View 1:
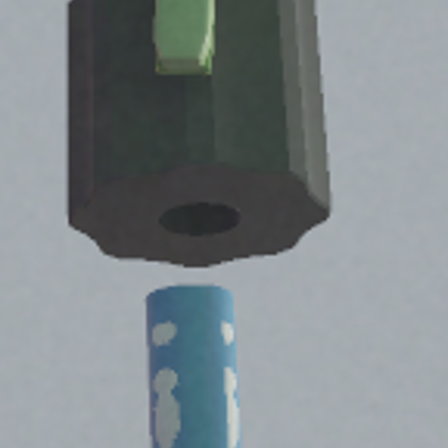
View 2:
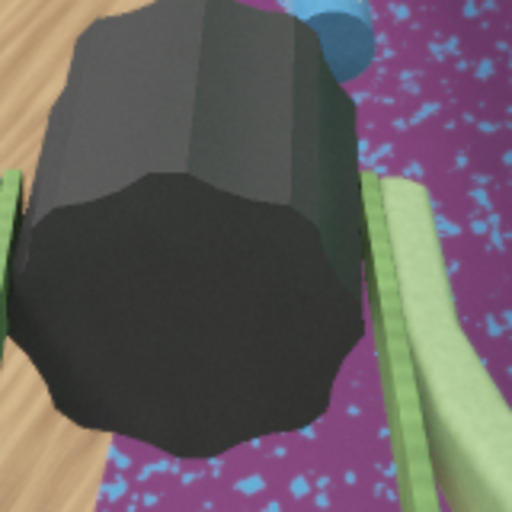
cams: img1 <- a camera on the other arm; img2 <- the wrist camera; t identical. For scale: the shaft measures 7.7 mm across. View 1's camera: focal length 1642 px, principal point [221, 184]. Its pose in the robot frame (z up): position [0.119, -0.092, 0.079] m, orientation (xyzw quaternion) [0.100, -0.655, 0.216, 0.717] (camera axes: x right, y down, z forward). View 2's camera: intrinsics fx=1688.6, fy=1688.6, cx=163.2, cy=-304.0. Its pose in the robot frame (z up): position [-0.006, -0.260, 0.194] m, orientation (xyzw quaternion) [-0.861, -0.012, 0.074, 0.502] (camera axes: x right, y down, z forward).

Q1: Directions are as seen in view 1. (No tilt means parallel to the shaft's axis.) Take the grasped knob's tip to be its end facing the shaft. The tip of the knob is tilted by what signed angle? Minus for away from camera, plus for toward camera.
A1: +4°

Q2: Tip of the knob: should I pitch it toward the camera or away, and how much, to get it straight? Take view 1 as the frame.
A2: Away, 4°

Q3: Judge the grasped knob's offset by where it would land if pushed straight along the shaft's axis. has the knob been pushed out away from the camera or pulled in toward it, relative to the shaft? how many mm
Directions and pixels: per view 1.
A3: pushed out away from the camera, 11.5 mm

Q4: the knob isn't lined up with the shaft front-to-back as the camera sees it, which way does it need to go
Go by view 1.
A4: forward, toward the camera
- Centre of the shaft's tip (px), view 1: [189, 297]
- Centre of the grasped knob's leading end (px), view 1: [200, 219]
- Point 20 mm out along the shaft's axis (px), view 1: [179, 88]
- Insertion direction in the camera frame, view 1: [0.05, 0.93, -0.36]
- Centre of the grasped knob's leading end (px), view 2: [203, 116]
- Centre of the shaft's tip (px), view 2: [332, 47]
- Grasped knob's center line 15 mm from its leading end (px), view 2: [190, 237]
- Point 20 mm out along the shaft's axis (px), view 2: [351, 193]
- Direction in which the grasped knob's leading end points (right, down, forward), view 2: [0.08, -0.37, 0.92]
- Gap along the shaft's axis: 11.3 mm
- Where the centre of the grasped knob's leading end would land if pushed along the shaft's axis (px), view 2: [202, 39]
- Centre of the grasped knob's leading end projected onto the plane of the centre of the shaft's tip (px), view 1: [205, 332]

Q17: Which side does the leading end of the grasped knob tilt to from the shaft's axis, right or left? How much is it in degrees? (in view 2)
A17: 4° right

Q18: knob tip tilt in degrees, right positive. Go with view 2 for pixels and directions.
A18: 4

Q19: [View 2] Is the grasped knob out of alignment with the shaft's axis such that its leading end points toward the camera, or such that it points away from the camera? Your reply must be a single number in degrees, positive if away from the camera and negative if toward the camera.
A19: 0
